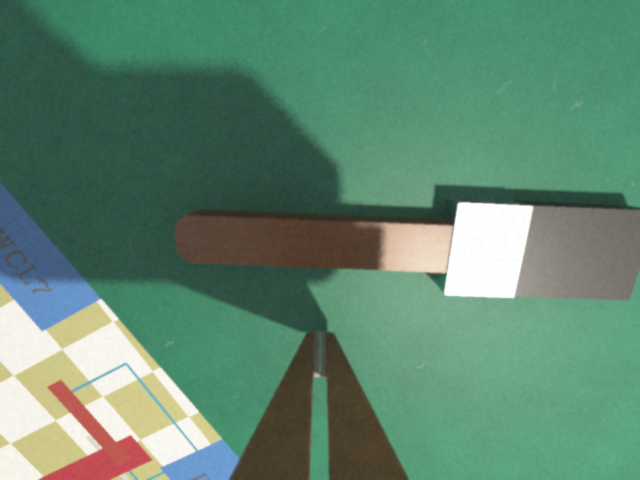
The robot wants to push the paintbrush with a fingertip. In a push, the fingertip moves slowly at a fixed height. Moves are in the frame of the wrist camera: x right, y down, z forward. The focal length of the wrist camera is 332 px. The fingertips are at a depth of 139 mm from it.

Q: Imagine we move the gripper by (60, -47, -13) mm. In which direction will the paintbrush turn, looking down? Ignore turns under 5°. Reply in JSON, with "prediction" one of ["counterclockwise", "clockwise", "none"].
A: {"prediction": "none"}

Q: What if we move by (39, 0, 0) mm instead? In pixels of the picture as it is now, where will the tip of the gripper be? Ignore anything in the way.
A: (413, 337)
